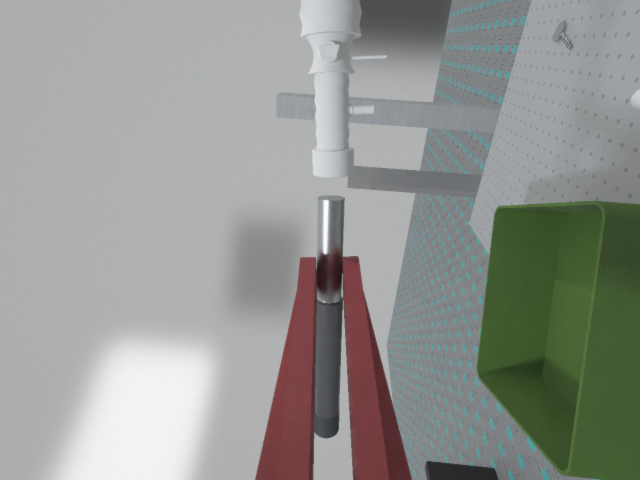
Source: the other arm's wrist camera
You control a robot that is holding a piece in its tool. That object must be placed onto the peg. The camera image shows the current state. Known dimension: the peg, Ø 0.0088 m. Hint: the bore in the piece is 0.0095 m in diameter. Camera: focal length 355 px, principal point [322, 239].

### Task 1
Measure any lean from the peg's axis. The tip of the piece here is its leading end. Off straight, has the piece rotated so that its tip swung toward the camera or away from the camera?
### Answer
Away from the camera
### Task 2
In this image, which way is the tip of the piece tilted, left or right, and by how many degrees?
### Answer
Right, 2 degrees
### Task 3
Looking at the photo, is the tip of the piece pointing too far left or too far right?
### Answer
It's pointing too far right.
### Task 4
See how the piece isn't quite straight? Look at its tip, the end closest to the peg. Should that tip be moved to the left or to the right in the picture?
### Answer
Left
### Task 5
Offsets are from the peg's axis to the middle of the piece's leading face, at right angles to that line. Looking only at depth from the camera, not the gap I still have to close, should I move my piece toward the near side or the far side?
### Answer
Toward the near side.
